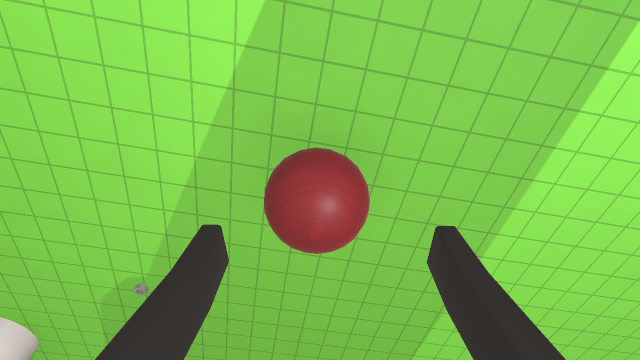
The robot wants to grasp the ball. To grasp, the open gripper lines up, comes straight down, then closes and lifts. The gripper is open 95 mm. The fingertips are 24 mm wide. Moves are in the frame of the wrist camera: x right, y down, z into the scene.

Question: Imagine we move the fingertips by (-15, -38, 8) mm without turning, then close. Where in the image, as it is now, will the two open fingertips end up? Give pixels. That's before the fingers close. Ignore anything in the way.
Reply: (200, 164) and (393, 165)

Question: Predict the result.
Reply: A finger catches its edge, and pushes it aside.

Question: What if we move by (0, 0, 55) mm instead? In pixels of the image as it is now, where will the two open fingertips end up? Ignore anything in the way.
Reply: (252, 225) and (398, 226)

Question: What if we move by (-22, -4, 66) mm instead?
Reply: (224, 217) and (361, 218)

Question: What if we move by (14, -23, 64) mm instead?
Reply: (276, 190) and (414, 191)
